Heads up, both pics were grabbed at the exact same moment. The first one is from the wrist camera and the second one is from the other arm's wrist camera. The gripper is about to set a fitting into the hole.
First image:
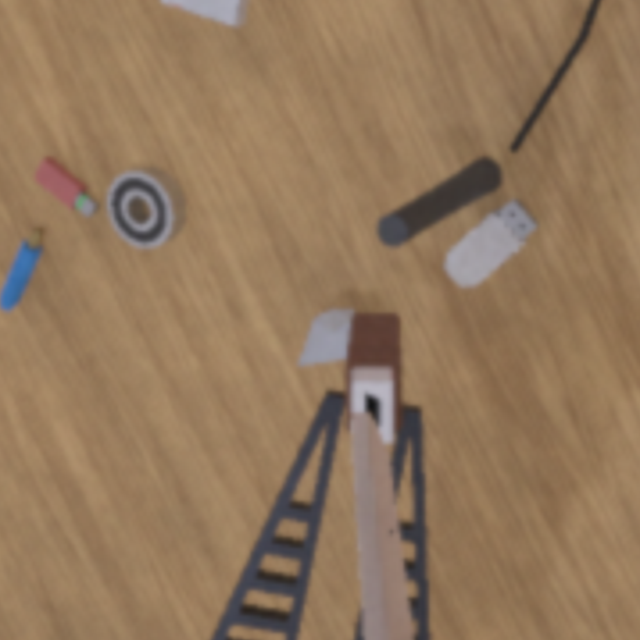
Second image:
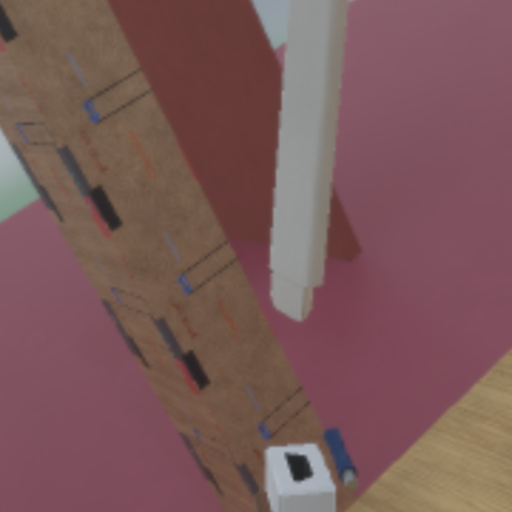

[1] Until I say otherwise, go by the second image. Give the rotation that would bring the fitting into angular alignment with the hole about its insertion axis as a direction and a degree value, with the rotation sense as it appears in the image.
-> clockwise 25.6 deg
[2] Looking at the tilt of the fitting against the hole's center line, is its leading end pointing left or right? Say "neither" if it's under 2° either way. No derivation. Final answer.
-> left
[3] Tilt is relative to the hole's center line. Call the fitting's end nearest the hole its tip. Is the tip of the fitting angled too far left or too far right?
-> Too far left
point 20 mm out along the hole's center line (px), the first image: [370, 458]
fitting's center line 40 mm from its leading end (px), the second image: [317, 8]
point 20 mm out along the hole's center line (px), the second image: [302, 329]
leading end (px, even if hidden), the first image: [368, 424]
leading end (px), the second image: [292, 313]
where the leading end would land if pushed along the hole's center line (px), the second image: [290, 445]
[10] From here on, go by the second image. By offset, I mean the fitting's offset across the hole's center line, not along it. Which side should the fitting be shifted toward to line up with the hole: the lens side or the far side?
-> the lens side
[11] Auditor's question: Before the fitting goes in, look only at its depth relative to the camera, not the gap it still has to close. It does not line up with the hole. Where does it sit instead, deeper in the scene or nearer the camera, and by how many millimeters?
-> Deeper in the scene, 6 mm
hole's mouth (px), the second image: [299, 466]
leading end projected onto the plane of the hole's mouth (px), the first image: [371, 382]
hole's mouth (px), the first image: [372, 412]
